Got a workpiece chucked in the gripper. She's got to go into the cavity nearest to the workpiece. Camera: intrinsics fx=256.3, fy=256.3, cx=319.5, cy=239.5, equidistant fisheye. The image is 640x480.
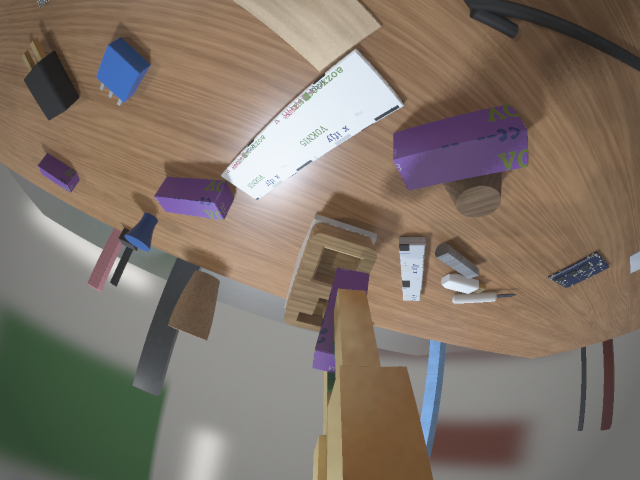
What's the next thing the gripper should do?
Swing the workpiece's back end 12.6 degrees right and 7.8 degrees towards the camera, pivoting on its tip. Roll it 12.3 degrees clockwise, as seen from its back end. Move the workpiece 7.5 mm left. Then slide it straight in.
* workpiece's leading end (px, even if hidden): (350, 281)
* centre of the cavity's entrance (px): (337, 270)
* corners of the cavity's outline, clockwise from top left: (325, 248), (362, 260), (348, 290), (313, 280)
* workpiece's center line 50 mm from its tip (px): (335, 355)
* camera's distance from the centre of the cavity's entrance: 16.2 cm
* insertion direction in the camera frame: [0.02, -0.43, 0.90]
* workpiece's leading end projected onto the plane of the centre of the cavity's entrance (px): (348, 268)
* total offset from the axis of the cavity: 7.5 mm
